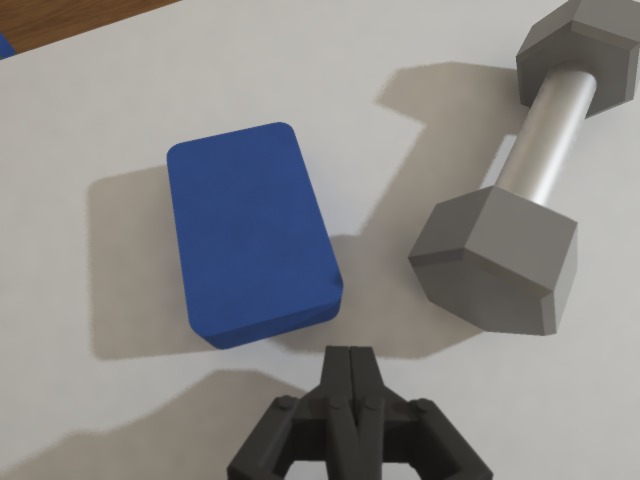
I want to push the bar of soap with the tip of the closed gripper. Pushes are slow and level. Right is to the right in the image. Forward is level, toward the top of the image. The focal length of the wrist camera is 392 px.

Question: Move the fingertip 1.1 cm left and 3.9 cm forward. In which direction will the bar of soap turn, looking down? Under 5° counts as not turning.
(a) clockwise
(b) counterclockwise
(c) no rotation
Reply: b

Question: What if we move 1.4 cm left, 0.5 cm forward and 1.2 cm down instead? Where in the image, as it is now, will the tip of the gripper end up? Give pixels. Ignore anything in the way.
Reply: (310, 358)
